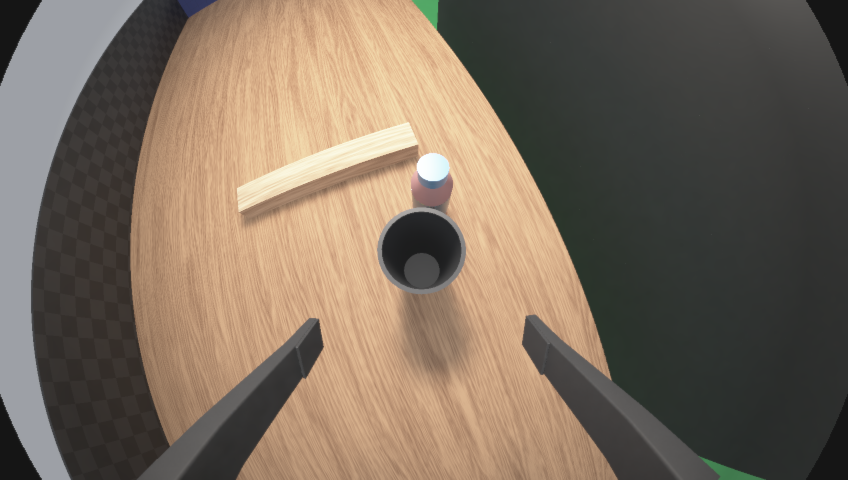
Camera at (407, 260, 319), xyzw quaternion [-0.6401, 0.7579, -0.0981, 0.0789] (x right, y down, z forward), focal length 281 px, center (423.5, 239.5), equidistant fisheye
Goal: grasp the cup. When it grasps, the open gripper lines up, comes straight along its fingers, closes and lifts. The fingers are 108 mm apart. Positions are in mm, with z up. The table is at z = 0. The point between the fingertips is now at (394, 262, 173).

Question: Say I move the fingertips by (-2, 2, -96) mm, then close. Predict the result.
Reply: The fingers miss it, and close on air.

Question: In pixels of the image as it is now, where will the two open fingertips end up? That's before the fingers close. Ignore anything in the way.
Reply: (358, 328) and (483, 326)

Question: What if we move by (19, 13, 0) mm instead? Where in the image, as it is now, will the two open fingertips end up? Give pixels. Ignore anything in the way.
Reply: (296, 300) and (495, 300)

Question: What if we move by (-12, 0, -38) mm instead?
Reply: (344, 346) and (506, 343)
